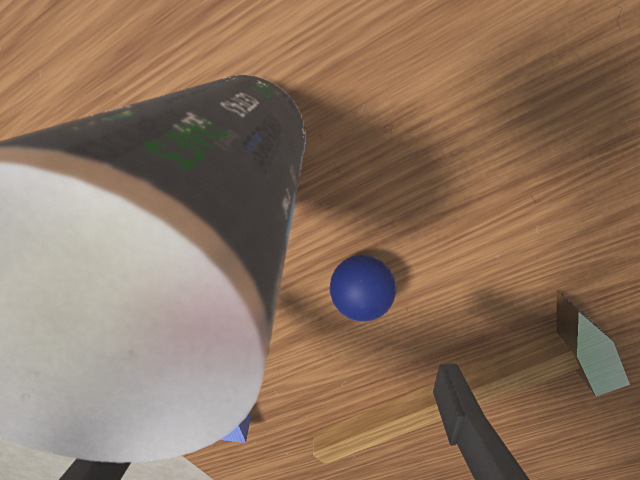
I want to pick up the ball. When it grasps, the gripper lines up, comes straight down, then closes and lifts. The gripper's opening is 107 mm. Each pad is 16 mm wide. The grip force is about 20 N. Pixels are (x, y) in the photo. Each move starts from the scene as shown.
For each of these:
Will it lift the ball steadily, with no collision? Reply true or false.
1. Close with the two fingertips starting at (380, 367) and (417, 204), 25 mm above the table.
false
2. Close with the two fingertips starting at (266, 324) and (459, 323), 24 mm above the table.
false
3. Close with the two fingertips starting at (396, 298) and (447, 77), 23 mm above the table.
false
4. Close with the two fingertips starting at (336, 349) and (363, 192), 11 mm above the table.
true
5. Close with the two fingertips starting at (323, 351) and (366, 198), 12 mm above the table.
true
